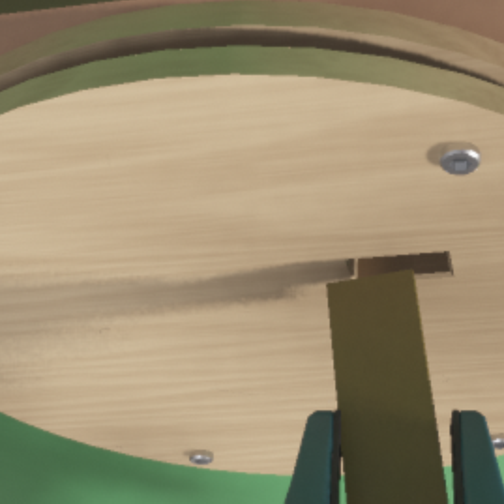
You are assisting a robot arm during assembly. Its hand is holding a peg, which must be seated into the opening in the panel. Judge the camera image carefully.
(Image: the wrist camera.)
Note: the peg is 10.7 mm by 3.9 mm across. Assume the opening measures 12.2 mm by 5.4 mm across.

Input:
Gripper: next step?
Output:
Swing the peg's rear end 8° left and 13° closer to the camera, pivoting on its leading end. Shift the peg 3.7 mm right and 0.6 mm farther from the camera. Then slide it straight in.
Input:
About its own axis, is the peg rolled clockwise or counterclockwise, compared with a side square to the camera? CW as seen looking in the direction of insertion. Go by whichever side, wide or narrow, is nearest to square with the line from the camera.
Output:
counterclockwise
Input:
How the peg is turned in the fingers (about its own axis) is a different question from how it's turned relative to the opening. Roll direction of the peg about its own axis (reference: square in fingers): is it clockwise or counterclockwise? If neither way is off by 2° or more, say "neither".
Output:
counterclockwise
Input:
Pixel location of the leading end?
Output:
(371, 280)
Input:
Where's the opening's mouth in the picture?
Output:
(400, 268)
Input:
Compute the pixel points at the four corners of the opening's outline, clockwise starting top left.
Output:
(349, 261), (446, 253), (450, 275), (356, 282)
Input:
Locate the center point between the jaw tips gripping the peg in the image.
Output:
(396, 417)
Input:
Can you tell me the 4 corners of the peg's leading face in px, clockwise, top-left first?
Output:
(326, 283), (412, 269), (415, 277), (331, 291)
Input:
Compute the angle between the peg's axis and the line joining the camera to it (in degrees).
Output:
74
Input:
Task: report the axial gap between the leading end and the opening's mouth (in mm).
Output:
2.1
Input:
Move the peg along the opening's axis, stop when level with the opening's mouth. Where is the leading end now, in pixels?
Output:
(371, 265)
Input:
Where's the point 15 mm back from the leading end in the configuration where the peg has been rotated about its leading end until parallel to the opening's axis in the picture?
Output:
(369, 403)
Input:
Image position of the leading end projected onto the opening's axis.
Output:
(400, 283)
